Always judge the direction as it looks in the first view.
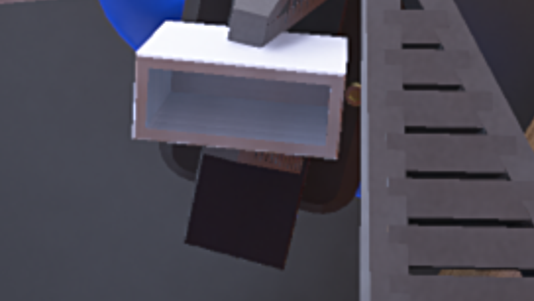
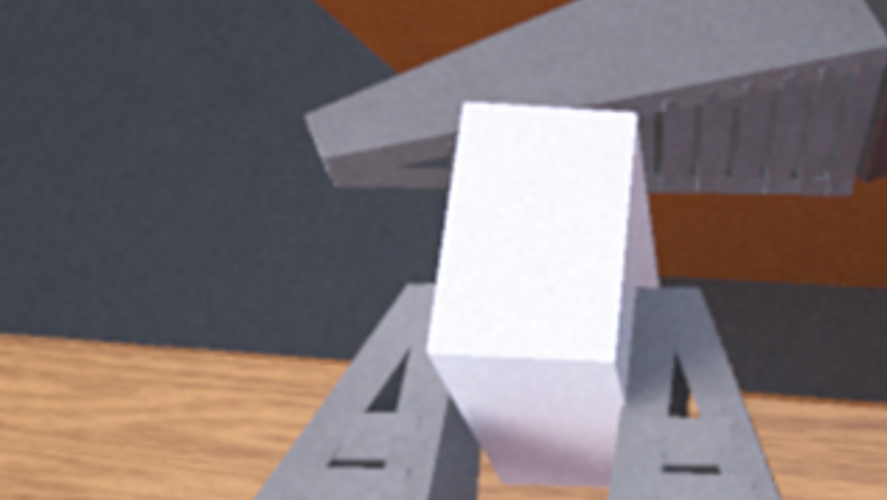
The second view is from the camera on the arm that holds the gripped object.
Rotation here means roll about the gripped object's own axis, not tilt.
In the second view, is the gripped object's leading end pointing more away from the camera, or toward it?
Away
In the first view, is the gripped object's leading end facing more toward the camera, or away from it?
Toward
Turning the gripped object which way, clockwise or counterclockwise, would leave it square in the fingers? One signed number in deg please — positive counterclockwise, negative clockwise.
-8
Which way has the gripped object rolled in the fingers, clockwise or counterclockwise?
Counterclockwise
